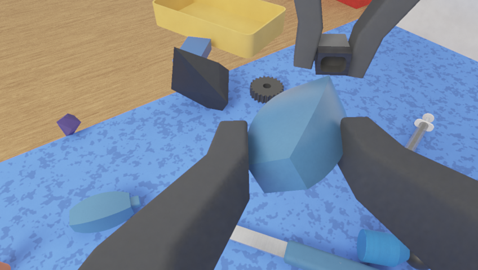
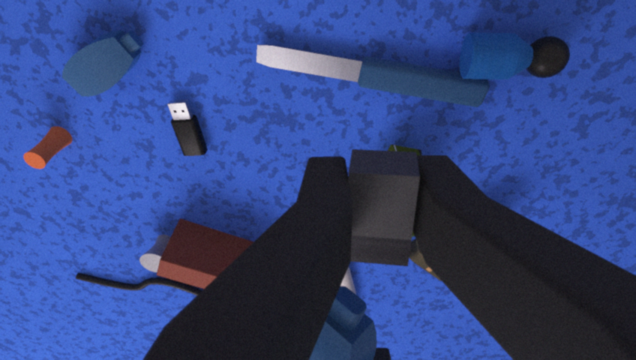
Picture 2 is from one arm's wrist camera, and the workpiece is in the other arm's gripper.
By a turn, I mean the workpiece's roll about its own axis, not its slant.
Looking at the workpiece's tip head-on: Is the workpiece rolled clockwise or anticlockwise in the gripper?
Clockwise
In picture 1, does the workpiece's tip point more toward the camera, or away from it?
Away
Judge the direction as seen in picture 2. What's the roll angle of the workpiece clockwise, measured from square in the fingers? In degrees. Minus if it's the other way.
31
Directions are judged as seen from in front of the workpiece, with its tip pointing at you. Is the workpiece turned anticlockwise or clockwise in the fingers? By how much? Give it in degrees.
31° clockwise
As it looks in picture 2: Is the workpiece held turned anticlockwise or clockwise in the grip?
Clockwise
